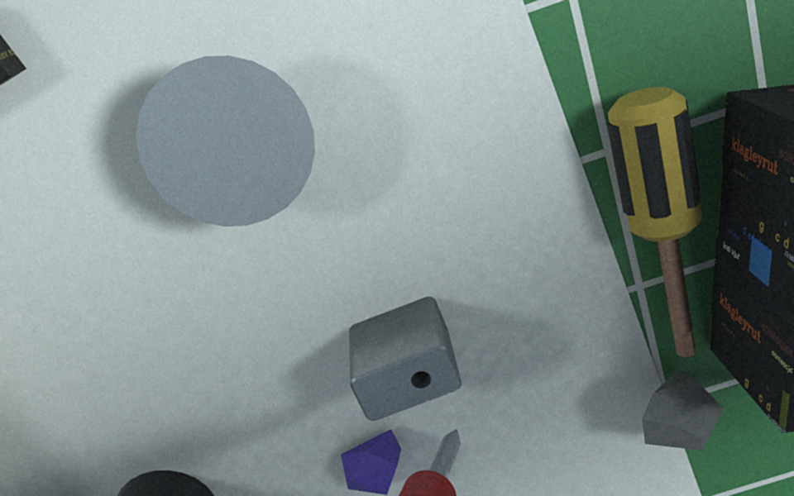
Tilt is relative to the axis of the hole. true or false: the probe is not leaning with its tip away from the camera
false
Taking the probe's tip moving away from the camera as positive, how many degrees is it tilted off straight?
14°
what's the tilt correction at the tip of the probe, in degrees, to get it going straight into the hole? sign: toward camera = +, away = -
+14°
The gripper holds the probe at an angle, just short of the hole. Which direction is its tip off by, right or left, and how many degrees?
Right, 16 degrees
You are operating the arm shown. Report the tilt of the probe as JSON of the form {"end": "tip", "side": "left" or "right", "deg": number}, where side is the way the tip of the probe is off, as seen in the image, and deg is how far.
{"end": "tip", "side": "right", "deg": 16}
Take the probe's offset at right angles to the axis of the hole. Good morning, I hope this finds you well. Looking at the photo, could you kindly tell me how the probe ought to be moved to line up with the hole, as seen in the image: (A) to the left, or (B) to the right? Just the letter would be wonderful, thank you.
A
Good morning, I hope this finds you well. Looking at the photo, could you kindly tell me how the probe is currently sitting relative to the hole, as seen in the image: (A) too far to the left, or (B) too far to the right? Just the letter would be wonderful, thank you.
B
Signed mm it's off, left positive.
-7.2 mm
